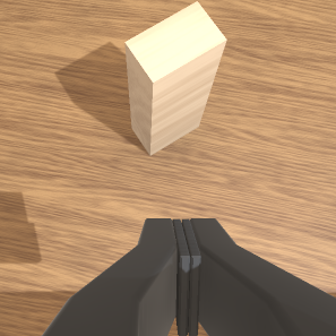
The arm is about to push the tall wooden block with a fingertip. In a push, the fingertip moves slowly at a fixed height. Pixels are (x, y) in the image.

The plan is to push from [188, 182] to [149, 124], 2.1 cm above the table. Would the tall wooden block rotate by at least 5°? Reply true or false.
true
